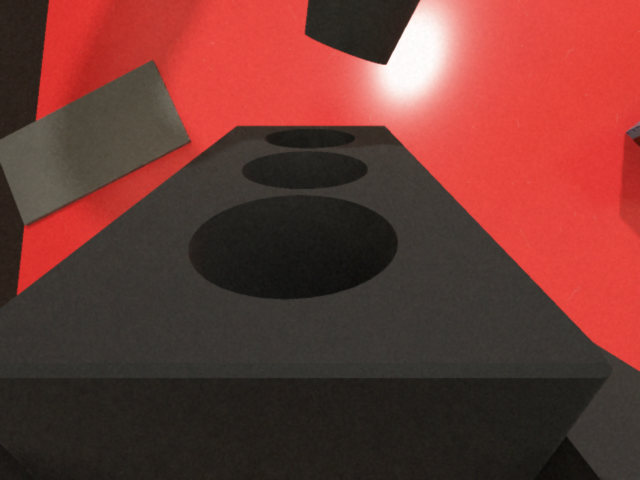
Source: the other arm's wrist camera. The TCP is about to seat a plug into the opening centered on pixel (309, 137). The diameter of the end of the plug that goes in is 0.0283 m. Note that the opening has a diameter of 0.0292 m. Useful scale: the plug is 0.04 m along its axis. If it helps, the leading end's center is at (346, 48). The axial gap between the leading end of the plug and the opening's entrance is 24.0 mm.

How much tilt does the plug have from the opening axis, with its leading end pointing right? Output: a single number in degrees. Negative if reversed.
-17.3
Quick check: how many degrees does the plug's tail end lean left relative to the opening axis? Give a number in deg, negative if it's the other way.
-17.3
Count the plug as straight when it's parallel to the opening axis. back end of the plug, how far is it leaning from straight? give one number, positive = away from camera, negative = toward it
-7.1°
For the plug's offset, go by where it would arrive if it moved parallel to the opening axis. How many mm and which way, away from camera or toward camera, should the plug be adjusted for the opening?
7 mm away from the camera.
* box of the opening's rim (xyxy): [264, 128, 355, 148]
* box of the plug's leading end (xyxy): [304, 33, 386, 65]
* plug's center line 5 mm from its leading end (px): (353, 26)
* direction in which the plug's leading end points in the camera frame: [-0.30, 0.75, 0.59]
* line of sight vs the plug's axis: 85.6 degrees
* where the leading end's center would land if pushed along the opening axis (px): (343, 142)
